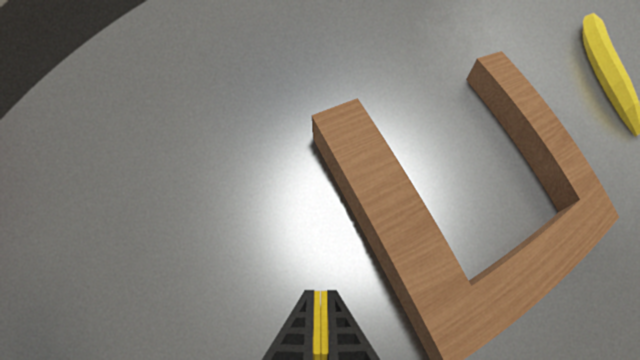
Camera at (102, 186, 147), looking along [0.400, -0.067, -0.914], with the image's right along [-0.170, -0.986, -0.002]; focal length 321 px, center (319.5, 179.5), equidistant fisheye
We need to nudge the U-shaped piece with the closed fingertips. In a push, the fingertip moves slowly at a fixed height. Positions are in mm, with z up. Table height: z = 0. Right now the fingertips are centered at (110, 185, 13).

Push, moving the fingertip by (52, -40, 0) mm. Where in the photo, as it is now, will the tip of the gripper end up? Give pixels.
(386, 168)

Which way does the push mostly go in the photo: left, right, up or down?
up

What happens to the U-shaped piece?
It slides, and turns clockwise by about 15° (seen from above).

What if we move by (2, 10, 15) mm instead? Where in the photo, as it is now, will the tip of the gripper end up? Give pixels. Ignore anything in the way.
(292, 291)

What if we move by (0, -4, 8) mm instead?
(331, 292)

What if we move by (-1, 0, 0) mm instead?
(321, 297)

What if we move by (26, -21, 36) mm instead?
(368, 199)

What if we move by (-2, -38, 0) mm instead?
(410, 282)
